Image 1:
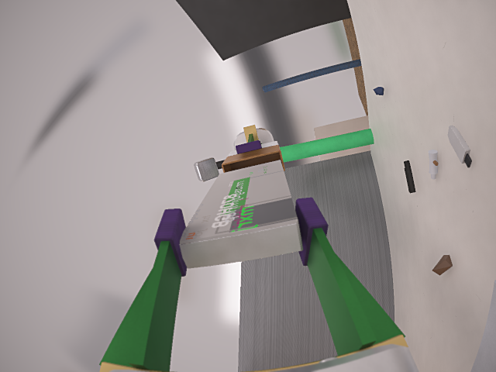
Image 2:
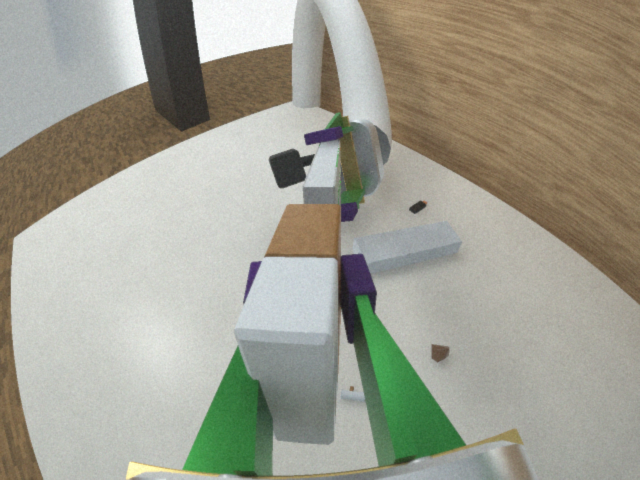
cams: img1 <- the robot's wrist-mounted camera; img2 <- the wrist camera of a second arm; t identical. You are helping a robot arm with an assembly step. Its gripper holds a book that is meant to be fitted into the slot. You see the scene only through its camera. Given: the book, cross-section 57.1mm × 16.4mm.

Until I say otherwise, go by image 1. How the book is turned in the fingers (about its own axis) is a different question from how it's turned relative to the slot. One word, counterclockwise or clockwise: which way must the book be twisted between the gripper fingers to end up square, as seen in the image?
clockwise
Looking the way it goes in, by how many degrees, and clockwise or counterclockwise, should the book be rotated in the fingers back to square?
It should be rotated 10.8° clockwise back to square.
